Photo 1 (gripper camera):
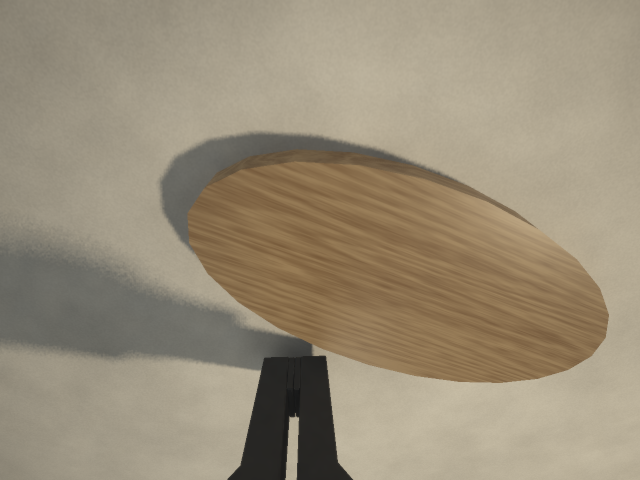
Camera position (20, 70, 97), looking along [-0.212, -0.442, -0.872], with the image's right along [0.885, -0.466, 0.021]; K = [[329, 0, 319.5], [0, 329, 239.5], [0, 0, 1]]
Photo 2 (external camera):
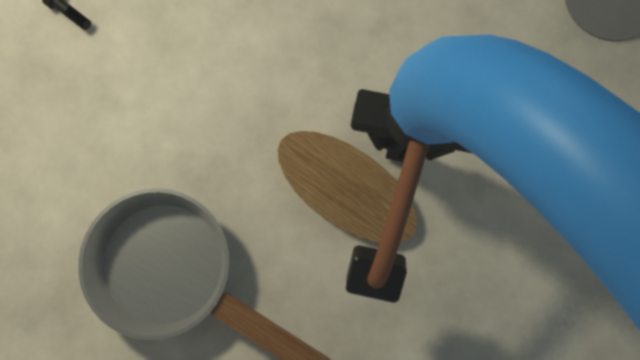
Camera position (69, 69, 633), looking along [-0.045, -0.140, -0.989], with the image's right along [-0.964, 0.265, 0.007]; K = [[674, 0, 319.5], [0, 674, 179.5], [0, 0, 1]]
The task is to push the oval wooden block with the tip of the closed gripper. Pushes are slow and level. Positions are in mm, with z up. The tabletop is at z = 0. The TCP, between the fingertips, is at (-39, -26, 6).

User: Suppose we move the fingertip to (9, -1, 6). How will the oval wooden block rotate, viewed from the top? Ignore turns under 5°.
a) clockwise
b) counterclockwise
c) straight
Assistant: a

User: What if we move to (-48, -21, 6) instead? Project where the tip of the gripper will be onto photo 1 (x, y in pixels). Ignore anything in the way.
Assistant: (272, 370)

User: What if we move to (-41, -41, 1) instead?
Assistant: (311, 381)
